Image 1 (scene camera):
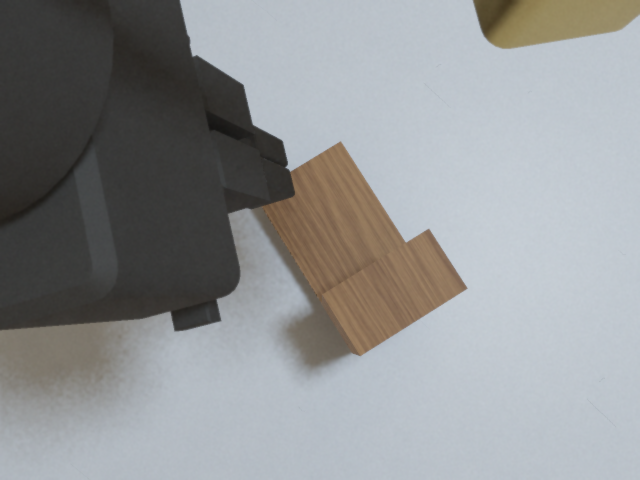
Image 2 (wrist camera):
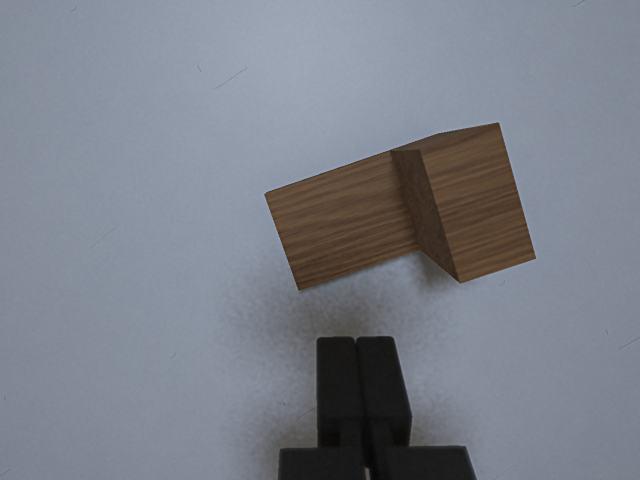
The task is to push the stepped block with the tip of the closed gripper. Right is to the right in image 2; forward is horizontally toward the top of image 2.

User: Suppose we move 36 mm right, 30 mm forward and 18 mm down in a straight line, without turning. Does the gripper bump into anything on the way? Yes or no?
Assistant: No
